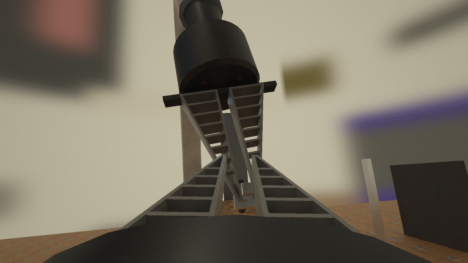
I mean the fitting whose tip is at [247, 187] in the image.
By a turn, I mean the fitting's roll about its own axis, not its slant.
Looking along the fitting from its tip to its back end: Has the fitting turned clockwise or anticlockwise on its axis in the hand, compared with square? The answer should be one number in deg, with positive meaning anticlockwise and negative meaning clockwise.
-7

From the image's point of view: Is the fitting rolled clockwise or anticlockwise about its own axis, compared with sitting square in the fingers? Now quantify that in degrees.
Clockwise, 7°
